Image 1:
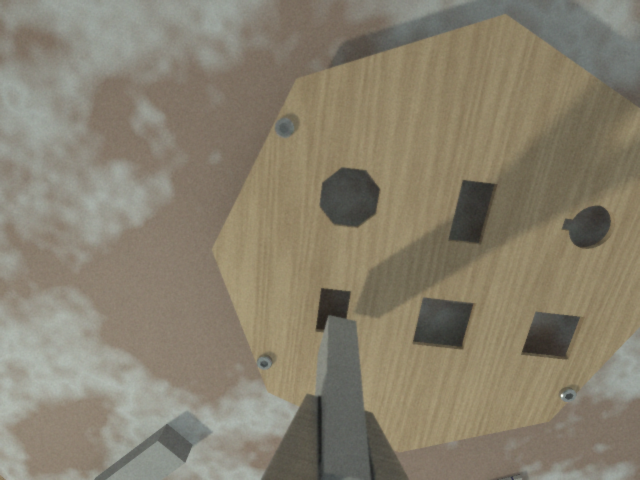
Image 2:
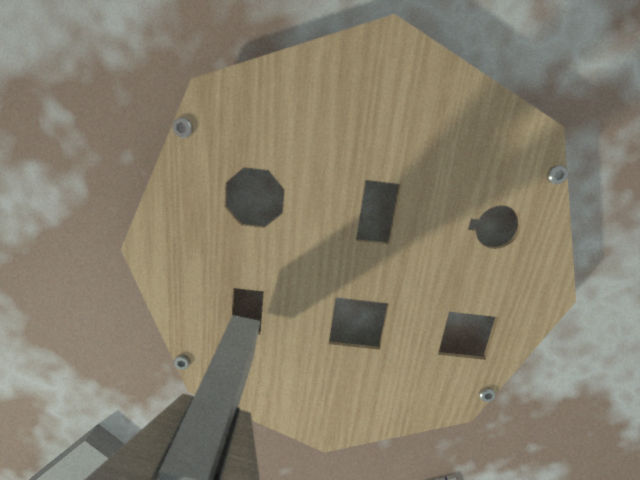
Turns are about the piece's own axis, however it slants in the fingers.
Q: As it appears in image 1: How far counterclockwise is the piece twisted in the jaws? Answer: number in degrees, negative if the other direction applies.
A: +6.7
